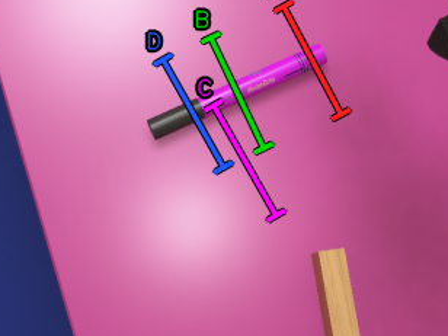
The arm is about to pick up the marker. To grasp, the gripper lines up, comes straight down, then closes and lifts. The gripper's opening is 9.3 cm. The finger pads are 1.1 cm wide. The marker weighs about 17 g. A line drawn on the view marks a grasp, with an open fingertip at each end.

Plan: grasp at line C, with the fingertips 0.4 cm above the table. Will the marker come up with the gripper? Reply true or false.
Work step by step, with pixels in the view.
Open fingertips: (213, 105) and (276, 215)
Way in: a finger hits the marker at (219, 97).
Answer: false
